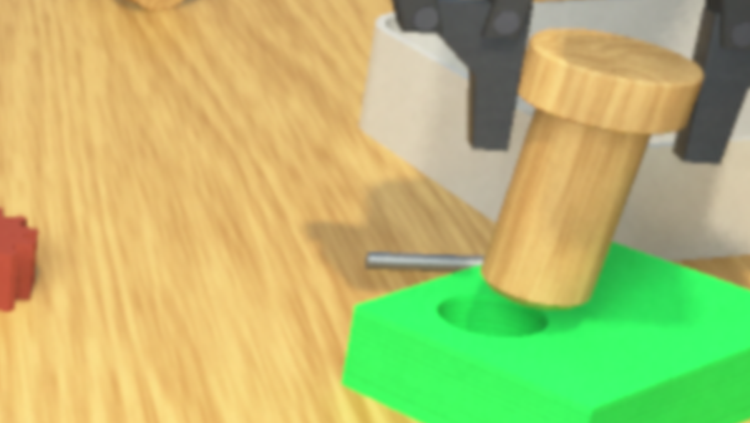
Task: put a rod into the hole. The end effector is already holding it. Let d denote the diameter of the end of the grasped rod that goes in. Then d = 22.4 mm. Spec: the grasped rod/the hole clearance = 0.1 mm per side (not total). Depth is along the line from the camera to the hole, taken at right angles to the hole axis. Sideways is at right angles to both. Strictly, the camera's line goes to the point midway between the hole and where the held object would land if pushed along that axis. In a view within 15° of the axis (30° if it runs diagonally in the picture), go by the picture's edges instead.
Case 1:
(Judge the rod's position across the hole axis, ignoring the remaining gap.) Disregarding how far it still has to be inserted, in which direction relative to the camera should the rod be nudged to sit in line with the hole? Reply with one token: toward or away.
away

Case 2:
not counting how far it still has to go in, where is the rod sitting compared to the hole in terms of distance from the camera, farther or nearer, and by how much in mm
nearer, 3.2 mm

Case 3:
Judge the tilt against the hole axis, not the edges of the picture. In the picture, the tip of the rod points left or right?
left

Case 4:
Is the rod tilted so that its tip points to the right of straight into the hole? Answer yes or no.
no

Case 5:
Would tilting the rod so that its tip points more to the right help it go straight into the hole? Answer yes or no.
yes

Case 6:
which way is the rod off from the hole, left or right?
right

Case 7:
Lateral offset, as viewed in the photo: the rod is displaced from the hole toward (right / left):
Right

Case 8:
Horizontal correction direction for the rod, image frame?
left
